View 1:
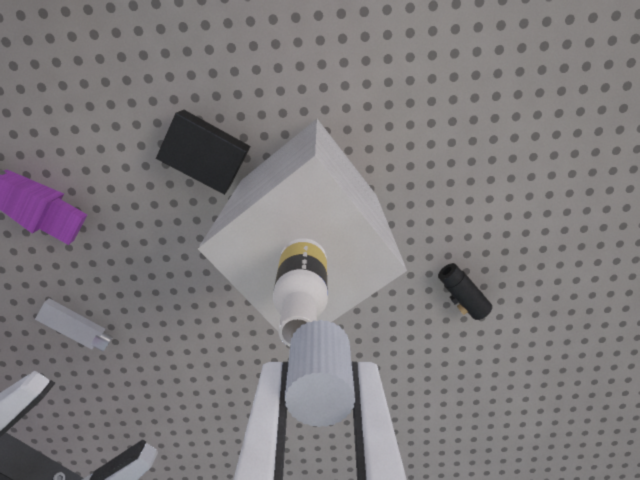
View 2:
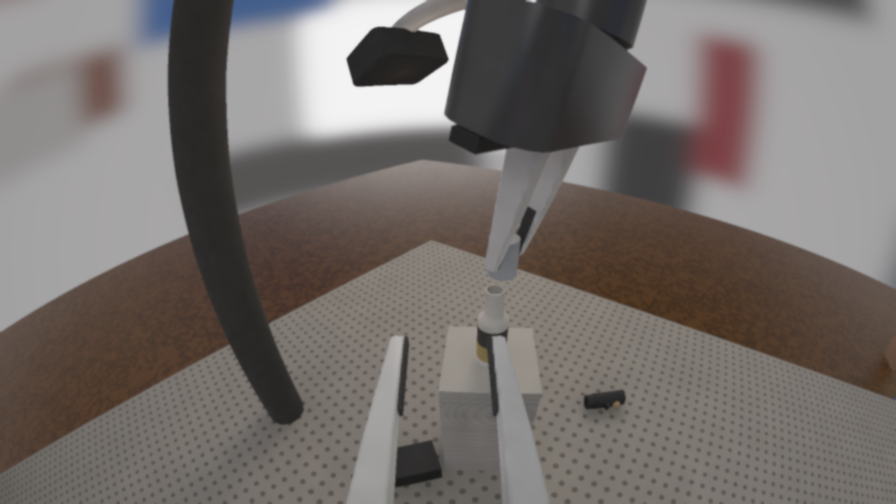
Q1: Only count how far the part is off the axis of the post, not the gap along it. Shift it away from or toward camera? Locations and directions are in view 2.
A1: Toward
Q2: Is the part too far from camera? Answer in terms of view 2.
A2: Yes
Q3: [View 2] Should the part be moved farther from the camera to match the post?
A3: No
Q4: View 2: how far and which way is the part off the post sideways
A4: 3 mm right
